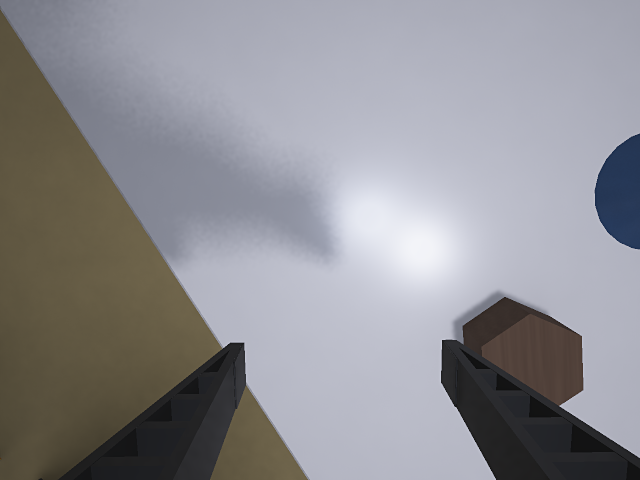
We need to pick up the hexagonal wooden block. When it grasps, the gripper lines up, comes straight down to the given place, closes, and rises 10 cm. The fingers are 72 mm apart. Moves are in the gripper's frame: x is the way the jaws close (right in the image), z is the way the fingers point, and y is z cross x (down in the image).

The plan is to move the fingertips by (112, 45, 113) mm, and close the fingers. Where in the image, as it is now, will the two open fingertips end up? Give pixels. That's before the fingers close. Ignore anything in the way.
(456, 354) and (571, 353)

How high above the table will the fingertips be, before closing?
15 mm

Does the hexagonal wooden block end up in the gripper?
Yes
